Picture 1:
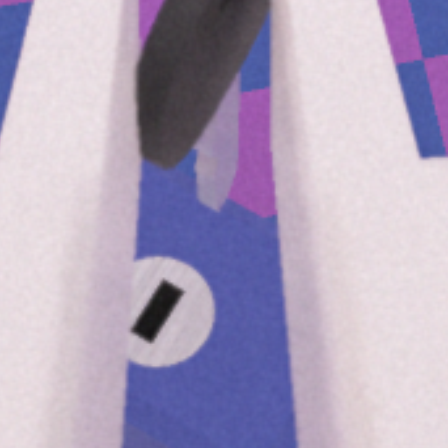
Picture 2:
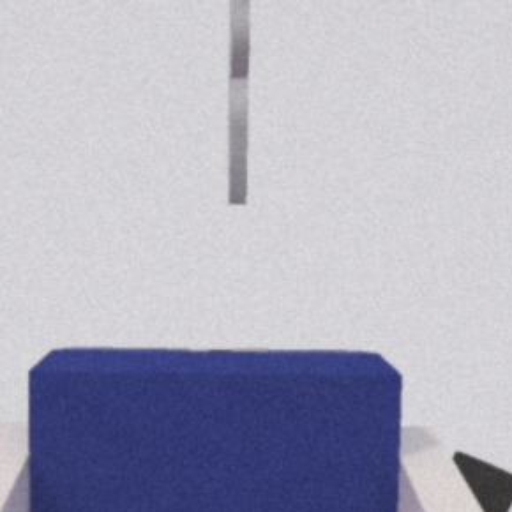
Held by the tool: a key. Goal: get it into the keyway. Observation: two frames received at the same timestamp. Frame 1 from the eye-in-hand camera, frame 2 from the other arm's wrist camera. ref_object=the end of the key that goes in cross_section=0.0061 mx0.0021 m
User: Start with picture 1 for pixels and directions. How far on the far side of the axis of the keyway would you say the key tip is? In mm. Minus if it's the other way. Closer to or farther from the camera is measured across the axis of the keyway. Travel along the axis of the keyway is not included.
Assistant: 6
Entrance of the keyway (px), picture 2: (218, 350)
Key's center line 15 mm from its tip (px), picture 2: (239, 74)
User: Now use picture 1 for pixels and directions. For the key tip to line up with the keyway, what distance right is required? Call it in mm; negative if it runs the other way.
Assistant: -6
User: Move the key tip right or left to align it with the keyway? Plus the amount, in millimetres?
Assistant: 6 mm left
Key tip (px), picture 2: (237, 204)
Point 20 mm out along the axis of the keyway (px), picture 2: (220, 173)
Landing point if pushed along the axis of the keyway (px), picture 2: (235, 349)
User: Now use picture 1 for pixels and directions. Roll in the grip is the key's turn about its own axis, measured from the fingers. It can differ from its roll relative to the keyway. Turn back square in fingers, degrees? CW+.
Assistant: -28°
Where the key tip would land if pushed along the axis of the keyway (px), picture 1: (214, 256)
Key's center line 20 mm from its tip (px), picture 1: (213, 120)
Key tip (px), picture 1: (214, 199)
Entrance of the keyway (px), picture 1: (157, 311)
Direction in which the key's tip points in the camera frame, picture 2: [-0.01, 0.99, 0.15]
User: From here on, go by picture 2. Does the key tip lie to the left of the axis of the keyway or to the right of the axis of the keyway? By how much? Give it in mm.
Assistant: 2 mm right
